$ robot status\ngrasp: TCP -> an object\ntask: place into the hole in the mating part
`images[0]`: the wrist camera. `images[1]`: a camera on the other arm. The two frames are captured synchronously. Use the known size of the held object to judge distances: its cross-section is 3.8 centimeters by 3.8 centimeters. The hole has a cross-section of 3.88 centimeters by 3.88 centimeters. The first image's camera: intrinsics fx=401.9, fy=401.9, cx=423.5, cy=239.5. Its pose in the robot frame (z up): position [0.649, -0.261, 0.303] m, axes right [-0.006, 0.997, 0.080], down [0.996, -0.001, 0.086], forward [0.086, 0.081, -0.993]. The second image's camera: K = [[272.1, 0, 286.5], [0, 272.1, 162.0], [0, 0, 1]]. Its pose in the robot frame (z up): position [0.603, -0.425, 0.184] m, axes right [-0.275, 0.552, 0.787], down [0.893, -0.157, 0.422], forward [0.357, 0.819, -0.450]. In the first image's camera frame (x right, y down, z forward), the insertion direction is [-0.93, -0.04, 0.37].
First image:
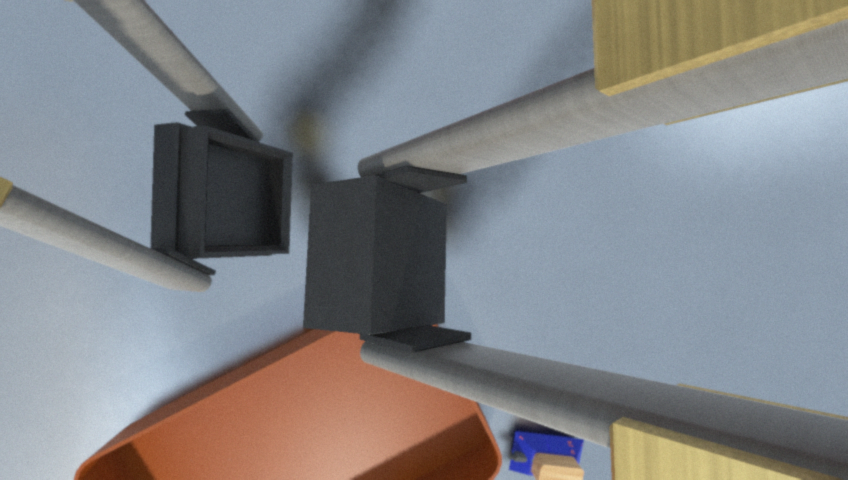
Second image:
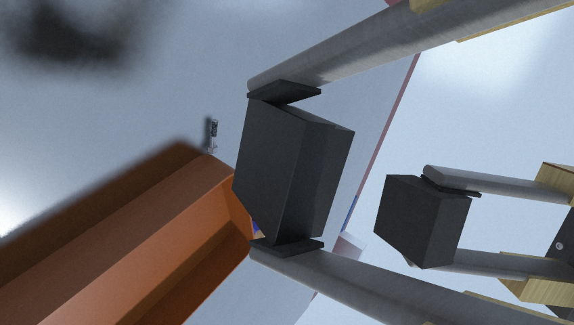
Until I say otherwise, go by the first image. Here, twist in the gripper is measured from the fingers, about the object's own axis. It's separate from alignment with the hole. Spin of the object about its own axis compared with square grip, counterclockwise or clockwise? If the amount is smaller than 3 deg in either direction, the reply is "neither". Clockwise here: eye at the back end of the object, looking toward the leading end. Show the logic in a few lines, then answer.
Across its leading end, its midline runs from [350, 322] to [355, 198]
Square in the fingers, that would run from [353, 322] to [352, 197]
So it's rolled about 5° clockwise
Final answer: Clockwise

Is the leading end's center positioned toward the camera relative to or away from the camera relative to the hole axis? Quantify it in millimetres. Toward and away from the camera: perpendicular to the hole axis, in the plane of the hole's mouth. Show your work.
The first image: leading end at [353, 259], hole at [252, 198]
The second image: leading end at [402, 217], hole at [306, 165]
Let g be the gap along the axis, d the offset away from the first image's camera, and s the offset downward in the first image
s ≈ 20.3 mm
In the first image it looks 27.5 mm out along the axis: 0.71 g + 0.7 d - 0.06 s = 27.5
In the second image it looks 53.9 mm out along the axis: 0.81 g - 0.55 d - 0.22 s = 53.9
Solving: g = 59.2 mm, d = -19.0 mm
Final answer: 19.0 mm toward

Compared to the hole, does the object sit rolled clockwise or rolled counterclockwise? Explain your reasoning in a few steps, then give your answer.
Across its leading end, its midline runs from [350, 322] to [355, 198]
Matched to the hole, that would run from [354, 322] to [351, 197]
So it's rolled about 6° clockwise
Final answer: Clockwise

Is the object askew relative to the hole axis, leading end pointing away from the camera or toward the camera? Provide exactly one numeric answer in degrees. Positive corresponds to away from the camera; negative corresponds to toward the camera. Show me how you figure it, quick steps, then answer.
If it were straight, the object would be seen about 59° from end-on
It's seen about 50° from end-on
Its back end leans 59 - 50 = 9° toward the camera, so its leading end points away from the camera
Final answer: 9

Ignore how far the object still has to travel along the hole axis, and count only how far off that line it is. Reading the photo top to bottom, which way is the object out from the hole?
Toward the bottom

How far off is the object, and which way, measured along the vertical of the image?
20.3 mm toward the bottom

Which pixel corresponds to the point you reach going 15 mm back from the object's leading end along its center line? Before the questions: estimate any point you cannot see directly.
[393, 258]

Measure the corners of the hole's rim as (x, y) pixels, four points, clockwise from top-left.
[212, 138], [287, 159], [284, 245], [209, 246]

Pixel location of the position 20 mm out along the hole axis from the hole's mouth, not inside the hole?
[292, 198]

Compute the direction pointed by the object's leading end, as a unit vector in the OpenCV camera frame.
[-0.86, 0.03, 0.50]

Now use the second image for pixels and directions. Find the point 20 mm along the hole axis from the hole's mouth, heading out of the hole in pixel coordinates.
[338, 166]

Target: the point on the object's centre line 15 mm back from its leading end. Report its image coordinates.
[422, 216]

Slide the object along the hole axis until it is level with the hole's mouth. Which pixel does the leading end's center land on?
[317, 226]

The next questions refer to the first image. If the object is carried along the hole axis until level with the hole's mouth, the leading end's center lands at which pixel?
[210, 250]
